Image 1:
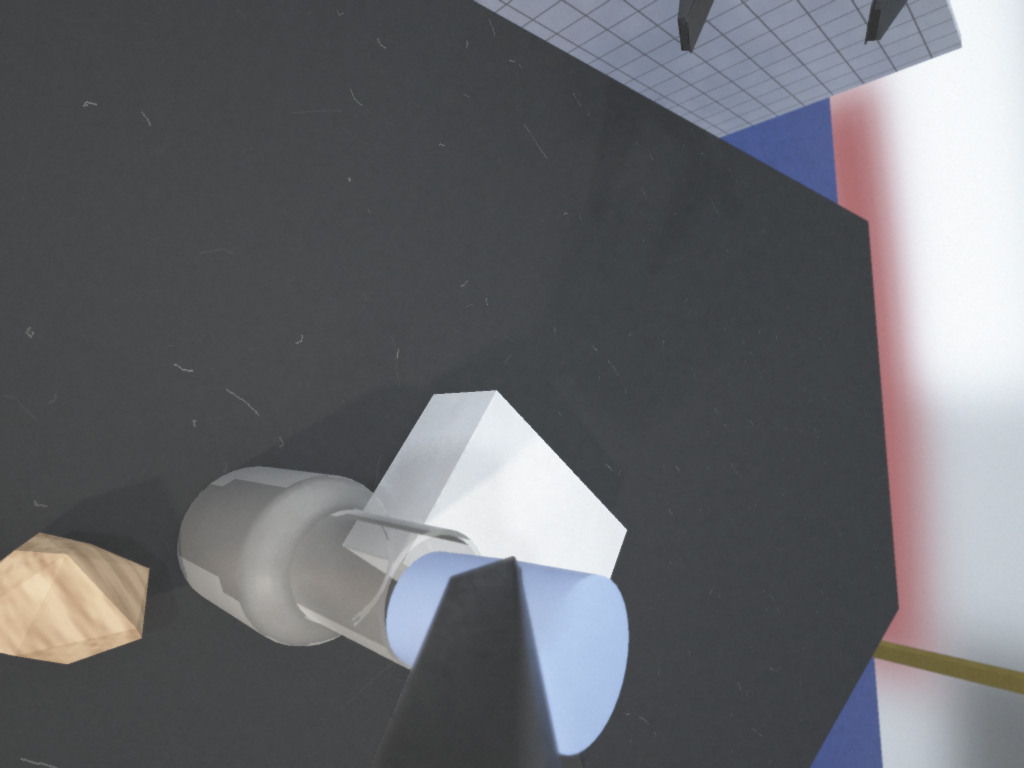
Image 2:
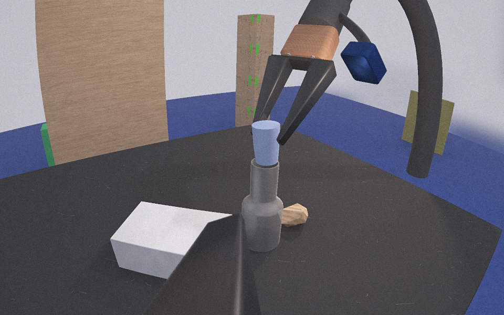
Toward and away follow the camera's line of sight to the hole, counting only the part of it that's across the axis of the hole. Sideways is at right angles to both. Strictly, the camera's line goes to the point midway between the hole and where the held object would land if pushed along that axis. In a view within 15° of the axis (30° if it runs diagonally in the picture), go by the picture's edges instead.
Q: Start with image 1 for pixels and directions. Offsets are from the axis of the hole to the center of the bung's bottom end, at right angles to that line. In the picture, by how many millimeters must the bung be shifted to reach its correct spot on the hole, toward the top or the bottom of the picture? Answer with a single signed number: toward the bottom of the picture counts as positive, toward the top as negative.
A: -2.4 mm
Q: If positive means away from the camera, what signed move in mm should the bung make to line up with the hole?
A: +2.0 mm
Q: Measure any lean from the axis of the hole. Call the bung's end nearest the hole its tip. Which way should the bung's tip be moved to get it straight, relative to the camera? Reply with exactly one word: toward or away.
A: away
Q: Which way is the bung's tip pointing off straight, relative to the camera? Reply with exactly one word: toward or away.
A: toward
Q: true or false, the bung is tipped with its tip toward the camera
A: true
